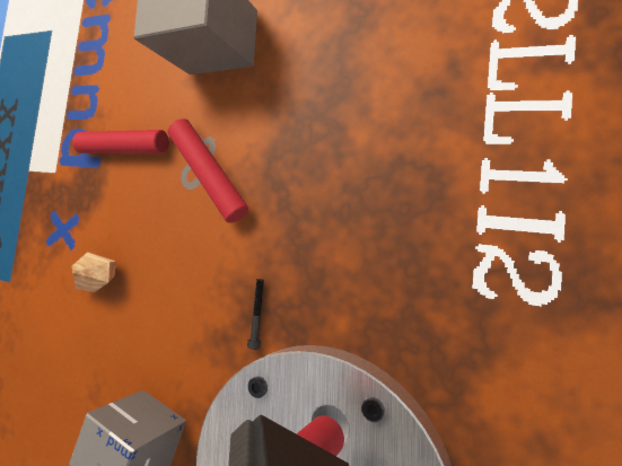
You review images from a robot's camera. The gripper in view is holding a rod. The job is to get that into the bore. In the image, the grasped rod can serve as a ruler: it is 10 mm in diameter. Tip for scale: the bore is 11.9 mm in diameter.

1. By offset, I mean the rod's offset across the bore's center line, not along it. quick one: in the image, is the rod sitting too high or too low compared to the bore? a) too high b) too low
a

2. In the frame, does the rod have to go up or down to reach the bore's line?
It has to go down in the frame.

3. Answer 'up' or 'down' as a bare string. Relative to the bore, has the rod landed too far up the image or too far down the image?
up

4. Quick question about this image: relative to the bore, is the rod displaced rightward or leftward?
It's displaced rightward.
